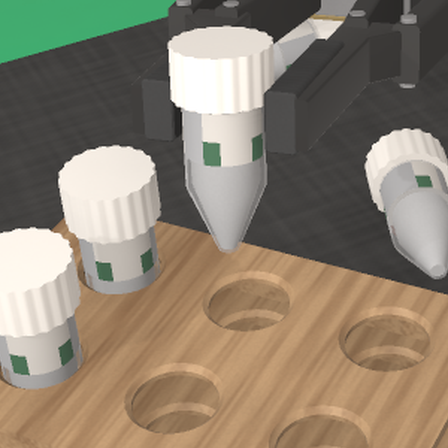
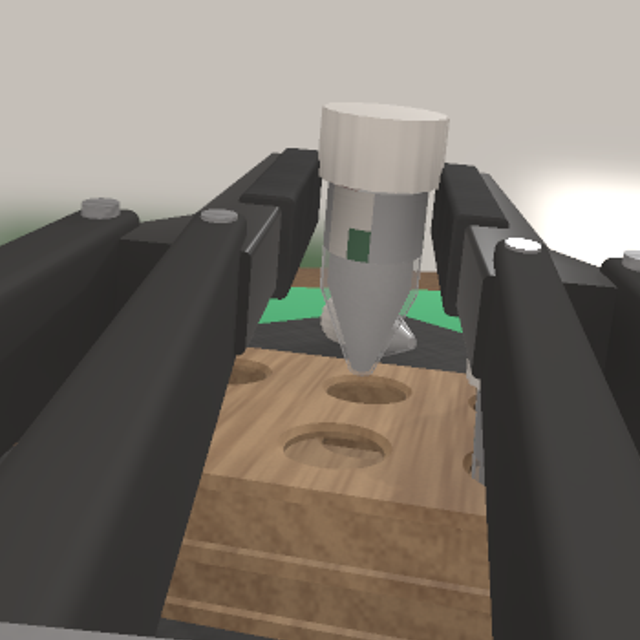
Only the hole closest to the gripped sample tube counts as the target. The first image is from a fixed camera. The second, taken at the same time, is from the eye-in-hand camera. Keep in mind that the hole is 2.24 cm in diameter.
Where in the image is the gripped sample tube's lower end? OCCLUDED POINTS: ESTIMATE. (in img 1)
(228, 248)
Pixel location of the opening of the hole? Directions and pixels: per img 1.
(248, 300)
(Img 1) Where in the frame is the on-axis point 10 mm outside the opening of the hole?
(246, 271)
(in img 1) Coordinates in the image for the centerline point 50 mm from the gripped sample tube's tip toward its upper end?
(221, 71)
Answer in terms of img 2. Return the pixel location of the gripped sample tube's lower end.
(360, 370)
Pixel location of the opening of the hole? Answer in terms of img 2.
(334, 444)
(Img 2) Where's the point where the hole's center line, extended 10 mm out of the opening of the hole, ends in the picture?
(338, 398)
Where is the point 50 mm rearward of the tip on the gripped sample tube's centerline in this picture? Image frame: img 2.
(382, 148)
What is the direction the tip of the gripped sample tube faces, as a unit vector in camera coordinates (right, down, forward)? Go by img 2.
[-0.10, 0.98, 0.16]
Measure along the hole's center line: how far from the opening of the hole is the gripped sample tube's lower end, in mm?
16.7 mm
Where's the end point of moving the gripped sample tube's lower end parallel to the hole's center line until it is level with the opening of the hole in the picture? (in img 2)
(354, 446)
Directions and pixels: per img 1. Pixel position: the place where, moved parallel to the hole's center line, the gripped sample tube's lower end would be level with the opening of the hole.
(234, 296)
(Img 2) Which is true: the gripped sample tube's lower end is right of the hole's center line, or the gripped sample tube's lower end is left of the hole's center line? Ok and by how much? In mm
Right, 4.5 mm
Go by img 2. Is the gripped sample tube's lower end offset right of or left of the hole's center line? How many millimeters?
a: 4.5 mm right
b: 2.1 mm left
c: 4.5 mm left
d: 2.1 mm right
a
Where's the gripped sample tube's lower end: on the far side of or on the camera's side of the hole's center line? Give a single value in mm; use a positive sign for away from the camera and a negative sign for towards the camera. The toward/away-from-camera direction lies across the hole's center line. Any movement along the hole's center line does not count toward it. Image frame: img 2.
-0.7
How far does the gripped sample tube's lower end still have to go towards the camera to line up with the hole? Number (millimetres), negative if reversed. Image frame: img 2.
-0.7
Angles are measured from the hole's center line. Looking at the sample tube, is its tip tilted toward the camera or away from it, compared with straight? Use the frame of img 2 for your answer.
away
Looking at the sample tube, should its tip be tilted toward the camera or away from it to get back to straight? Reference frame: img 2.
toward
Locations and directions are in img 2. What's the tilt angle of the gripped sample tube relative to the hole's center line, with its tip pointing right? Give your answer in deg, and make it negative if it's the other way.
-1
